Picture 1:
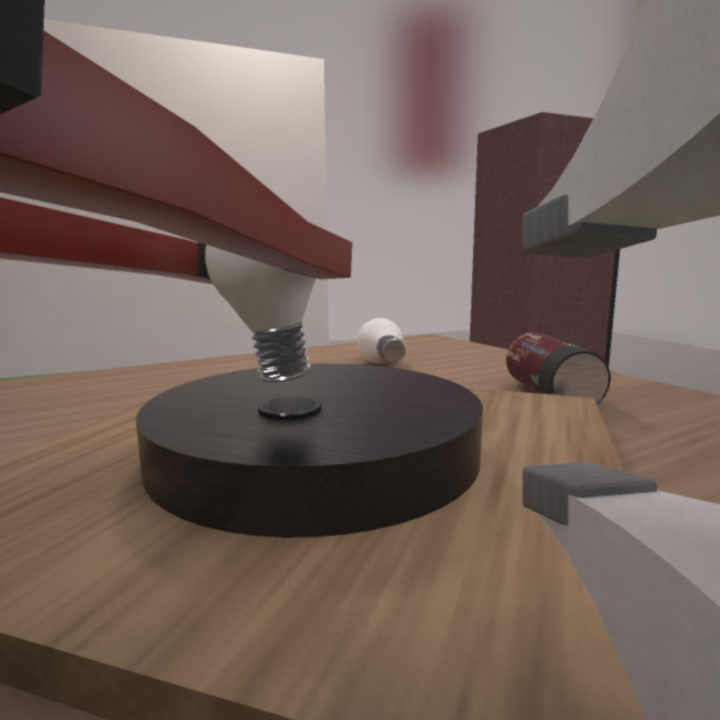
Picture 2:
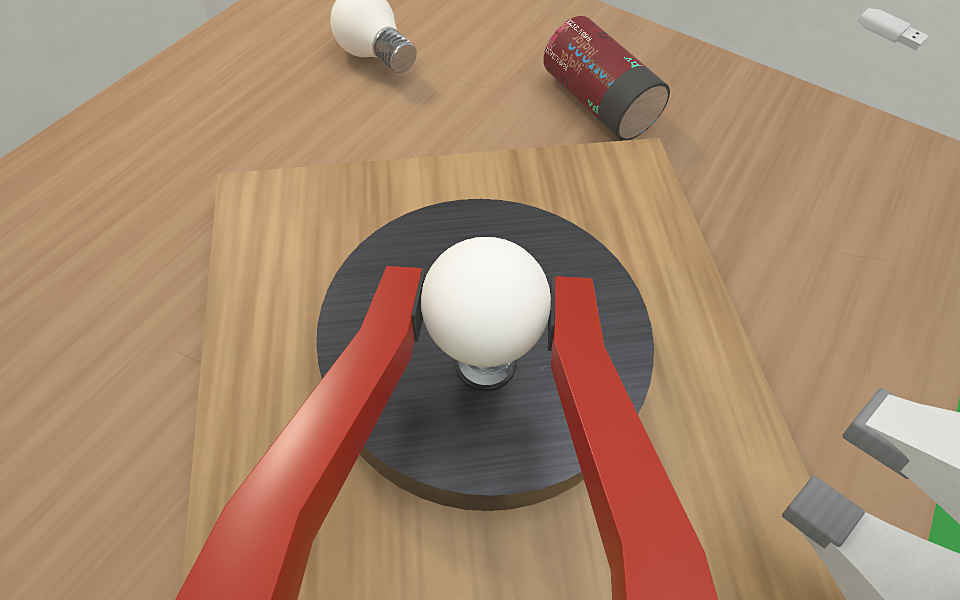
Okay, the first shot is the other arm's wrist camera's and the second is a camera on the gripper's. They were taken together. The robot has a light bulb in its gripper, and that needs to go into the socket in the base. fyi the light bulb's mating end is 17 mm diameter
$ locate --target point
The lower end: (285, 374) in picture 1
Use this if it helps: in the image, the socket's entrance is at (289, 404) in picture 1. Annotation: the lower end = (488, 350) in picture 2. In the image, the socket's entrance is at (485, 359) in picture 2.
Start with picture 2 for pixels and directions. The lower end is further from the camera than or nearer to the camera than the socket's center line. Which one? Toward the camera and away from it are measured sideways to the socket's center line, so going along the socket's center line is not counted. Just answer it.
Nearer

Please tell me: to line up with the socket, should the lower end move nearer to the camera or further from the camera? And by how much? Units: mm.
2 mm further

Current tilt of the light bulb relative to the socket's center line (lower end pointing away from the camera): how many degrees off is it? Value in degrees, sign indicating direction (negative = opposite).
8

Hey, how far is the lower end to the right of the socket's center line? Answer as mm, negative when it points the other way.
0

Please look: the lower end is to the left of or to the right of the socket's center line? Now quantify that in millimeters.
0 mm
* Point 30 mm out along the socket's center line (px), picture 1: (286, 314)
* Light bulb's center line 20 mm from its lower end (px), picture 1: (274, 314)
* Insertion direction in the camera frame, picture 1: [0.01, 0.98, 0.21]
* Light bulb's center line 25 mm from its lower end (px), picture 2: (486, 320)
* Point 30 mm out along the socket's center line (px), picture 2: (491, 314)
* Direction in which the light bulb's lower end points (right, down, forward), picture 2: [0.05, 0.41, 0.91]
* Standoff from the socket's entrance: 11 mm
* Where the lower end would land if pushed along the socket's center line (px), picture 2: (486, 365)
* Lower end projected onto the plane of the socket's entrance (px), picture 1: (286, 406)

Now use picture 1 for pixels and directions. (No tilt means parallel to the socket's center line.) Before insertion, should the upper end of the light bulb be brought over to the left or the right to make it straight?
right

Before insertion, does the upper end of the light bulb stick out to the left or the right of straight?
left
